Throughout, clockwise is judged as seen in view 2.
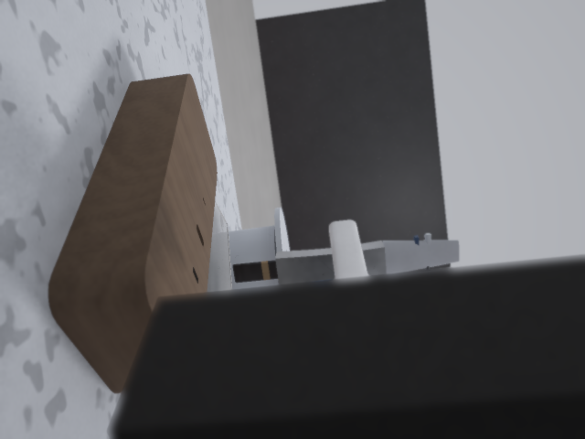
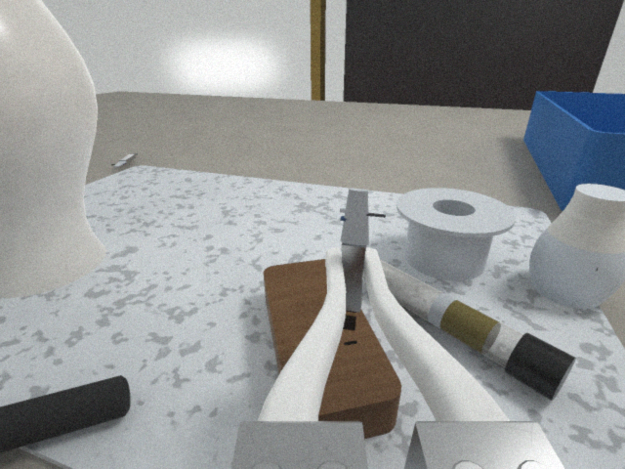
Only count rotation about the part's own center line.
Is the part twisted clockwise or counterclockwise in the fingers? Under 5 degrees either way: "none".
Clockwise
